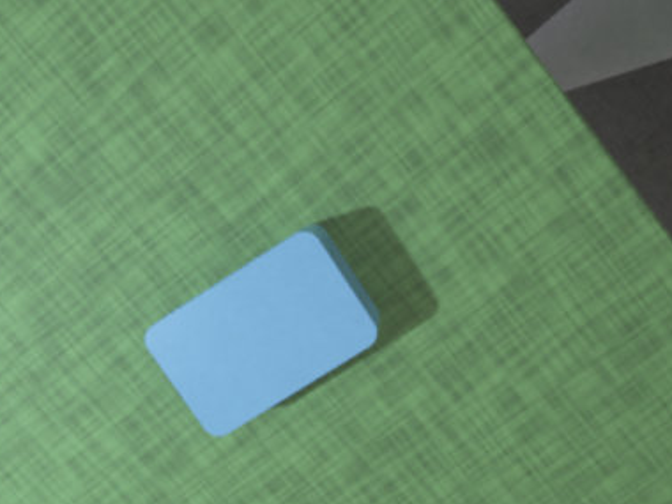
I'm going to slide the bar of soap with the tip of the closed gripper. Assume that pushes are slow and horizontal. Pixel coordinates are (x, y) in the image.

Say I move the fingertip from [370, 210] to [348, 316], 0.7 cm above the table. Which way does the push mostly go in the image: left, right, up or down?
down

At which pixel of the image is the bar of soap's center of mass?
[266, 328]

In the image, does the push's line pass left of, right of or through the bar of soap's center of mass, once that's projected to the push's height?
Right of it

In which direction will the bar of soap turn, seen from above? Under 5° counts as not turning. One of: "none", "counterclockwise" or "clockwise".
clockwise
